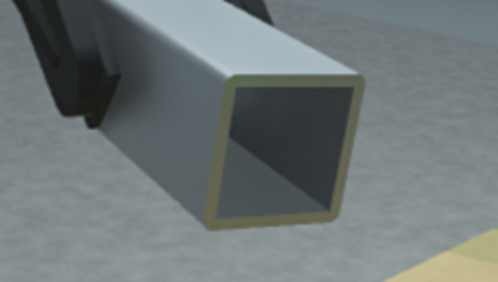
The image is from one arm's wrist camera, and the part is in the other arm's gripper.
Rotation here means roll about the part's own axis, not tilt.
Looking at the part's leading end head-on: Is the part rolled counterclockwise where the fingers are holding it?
No
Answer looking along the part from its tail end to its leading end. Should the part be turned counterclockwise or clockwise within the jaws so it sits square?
Clockwise
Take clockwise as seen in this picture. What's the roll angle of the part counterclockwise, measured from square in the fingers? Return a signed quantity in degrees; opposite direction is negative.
-5
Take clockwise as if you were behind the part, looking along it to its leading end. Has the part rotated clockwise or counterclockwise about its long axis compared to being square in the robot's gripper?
Counterclockwise
